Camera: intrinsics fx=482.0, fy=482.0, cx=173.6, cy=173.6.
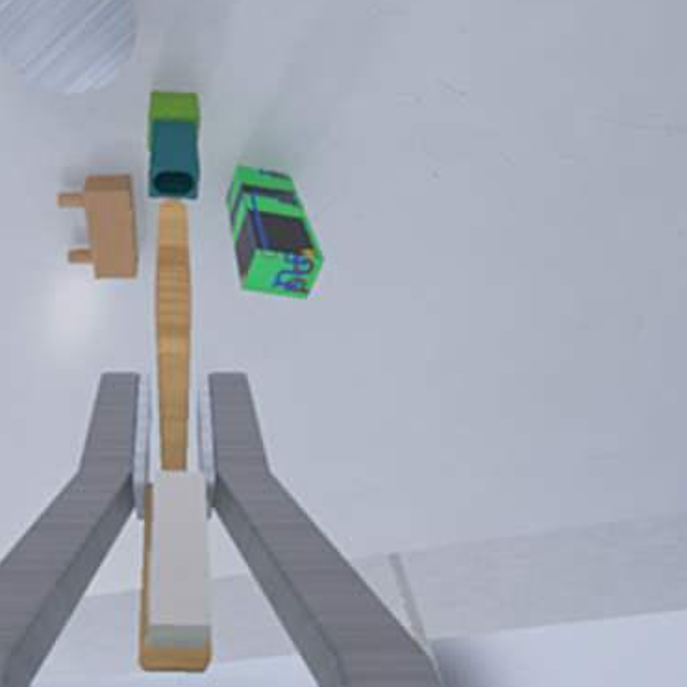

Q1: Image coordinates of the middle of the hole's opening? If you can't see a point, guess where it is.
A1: (173, 183)

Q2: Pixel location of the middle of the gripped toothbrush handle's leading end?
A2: (172, 202)

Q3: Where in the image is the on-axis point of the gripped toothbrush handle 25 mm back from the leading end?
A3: (172, 244)

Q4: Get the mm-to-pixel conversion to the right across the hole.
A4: 2.6

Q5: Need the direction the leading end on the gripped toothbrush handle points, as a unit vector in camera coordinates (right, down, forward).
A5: [0.00, -0.51, 0.86]

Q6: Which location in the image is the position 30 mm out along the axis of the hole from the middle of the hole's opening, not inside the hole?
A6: (174, 231)

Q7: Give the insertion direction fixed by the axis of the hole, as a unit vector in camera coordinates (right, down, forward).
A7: [0.00, -0.51, 0.86]

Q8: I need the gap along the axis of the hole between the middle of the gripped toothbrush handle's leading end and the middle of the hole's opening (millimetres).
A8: 5 mm

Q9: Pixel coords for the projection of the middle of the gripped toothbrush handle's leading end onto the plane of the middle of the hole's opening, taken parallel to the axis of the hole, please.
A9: (172, 194)

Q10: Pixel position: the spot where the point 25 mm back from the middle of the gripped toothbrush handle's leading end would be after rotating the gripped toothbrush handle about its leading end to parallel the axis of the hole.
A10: (172, 244)

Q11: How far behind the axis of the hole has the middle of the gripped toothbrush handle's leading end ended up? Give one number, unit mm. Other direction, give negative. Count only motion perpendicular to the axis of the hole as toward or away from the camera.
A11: 5

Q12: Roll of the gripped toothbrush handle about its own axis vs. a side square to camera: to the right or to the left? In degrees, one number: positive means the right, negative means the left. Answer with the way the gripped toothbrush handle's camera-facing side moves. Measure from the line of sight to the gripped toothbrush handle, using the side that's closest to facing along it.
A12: 5.3
